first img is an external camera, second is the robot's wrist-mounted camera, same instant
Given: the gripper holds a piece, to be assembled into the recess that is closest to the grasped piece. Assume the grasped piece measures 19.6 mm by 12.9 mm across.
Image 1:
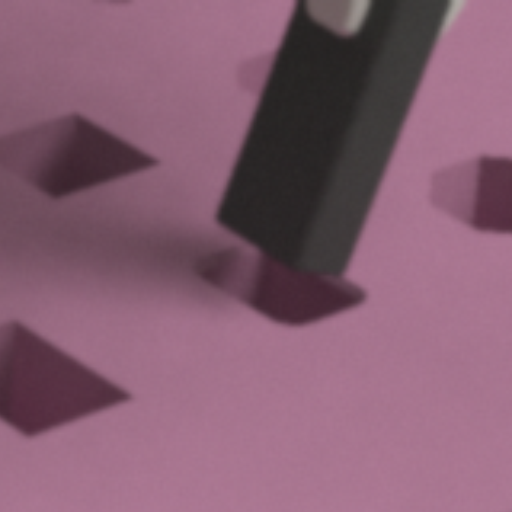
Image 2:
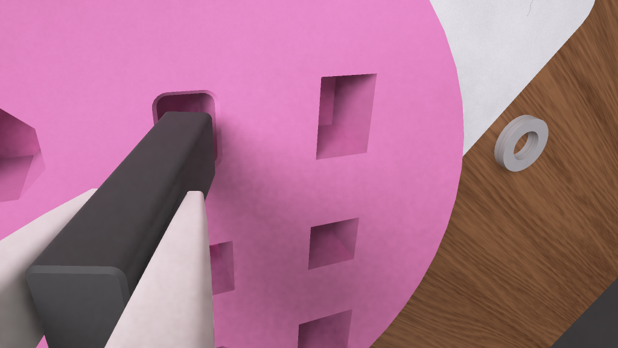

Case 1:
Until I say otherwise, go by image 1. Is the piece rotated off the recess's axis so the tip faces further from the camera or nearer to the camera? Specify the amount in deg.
14° nearer
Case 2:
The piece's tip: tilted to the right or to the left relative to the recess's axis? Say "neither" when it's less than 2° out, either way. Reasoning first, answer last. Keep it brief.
Tip at (278, 249)
30 mm back along its center line: (349, 64)
If it were straight, that would be at (292, 66)
The difference has a component of 57.2 px to the right
At about 6.76 px/mm, that's 57.2 / 6.76 = 8.5 mm
Its tail end leans asin(8.5 / 30) = 16° that way, so its tip points to the left
=> Left
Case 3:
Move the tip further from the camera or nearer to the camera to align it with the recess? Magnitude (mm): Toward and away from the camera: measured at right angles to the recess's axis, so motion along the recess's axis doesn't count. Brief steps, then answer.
Image 1: tip at (278, 249), recess at (279, 281)
Image 2: tip at (190, 145), recess at (189, 133)
Let g be the gap along the axis, d the offset away from image 1's camera, and s the offset to the right in image 1
s ≈ -0.6 mm
In image 1 it looks 4.9 mm out along the axis: 0.88 g + 0.47 d = 4.9
In image 2 it looks -0.9 mm across the axis (right is positive): -0.87 d - 0.49 s = -0.9
Solving: g = 4.8 mm, d = 1.4 mm
=> 1.4 mm nearer
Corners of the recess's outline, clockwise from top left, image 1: (192, 266), (269, 239), (368, 296), (290, 326)
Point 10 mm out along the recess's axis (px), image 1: (284, 222)
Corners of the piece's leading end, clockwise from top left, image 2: (166, 112), (209, 114), (213, 175), (173, 174)
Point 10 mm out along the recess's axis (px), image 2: (195, 147)
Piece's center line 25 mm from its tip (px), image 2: (166, 187)
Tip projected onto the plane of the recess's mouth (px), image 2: (188, 138)
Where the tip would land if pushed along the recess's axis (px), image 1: (276, 277)
